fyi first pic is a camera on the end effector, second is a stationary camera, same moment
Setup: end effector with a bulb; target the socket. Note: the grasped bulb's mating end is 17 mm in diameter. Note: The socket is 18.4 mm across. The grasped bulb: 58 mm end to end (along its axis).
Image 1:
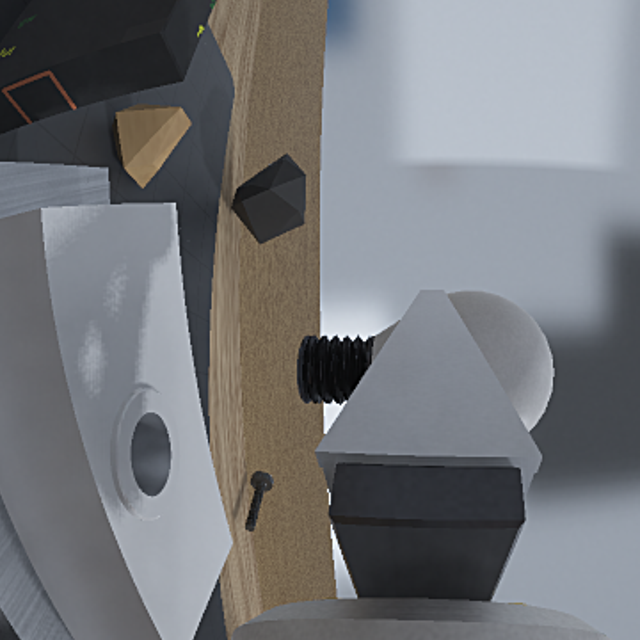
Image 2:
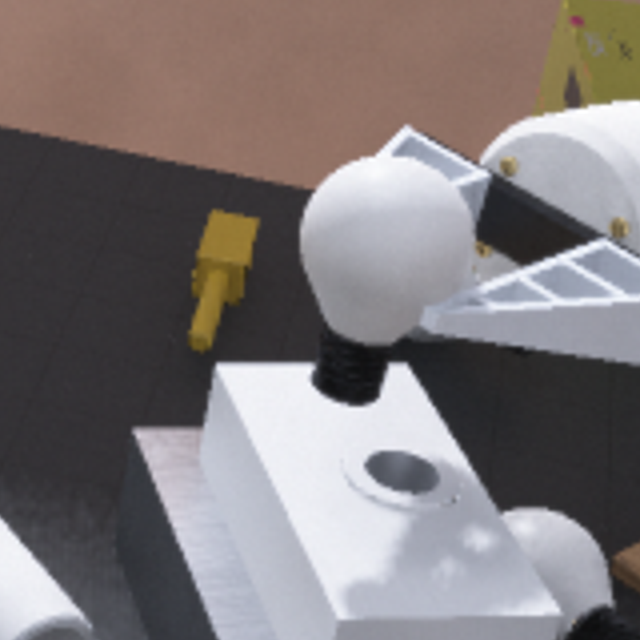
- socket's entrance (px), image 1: [152, 454]
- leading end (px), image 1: [305, 369]
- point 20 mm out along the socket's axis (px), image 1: [235, 456]
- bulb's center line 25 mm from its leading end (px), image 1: [409, 371]
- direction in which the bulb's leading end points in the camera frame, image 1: [-1.00, -0.02, 0.03]
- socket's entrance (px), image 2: [402, 471]
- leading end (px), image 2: [344, 388]
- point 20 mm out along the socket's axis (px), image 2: [418, 404]
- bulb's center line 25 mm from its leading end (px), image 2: [370, 295]
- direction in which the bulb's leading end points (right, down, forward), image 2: [-0.13, 0.88, 0.45]
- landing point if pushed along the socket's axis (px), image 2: [320, 498]
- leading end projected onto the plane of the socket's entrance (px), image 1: [185, 372]
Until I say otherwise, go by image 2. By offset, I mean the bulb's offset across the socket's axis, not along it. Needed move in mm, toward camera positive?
-20 mm
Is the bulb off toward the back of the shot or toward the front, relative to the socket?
Toward the front
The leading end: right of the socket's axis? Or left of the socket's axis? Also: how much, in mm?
left, 17 mm
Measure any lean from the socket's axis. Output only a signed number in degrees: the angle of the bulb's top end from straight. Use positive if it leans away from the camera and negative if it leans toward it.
4
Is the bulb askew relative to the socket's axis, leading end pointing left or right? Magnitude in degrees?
left, 3°
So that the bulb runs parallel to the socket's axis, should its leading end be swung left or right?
right
